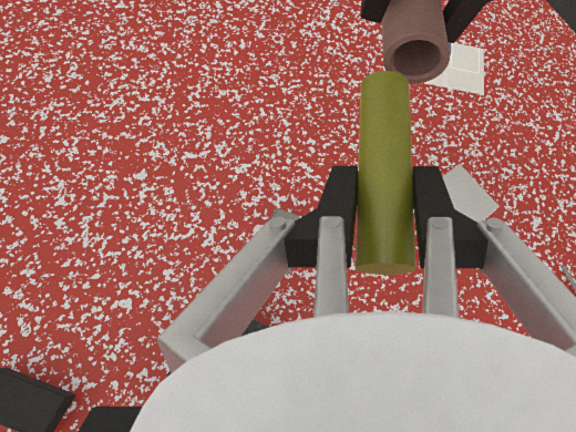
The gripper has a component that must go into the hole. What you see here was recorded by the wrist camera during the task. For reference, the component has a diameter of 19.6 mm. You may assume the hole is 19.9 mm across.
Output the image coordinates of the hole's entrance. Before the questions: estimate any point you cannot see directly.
[416, 60]
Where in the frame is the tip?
[385, 86]
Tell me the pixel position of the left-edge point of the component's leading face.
[360, 87]
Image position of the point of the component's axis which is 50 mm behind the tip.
[385, 204]
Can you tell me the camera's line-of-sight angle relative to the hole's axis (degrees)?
44 degrees
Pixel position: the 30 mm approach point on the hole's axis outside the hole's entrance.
[422, 118]
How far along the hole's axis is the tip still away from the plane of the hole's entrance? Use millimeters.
10.6 mm
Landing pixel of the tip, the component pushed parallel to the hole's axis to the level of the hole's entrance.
[384, 67]
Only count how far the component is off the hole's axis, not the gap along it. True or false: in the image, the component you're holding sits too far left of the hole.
True
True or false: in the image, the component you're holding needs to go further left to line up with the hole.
False
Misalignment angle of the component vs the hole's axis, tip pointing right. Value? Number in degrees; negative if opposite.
2
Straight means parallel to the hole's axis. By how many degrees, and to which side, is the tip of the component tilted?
2° to the right
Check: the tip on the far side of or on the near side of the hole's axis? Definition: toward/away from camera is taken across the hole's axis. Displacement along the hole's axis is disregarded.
far side
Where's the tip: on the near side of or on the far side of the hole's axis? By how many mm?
far side, 2.1 mm
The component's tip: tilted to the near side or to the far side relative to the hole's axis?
near side
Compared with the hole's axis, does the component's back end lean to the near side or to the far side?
far side
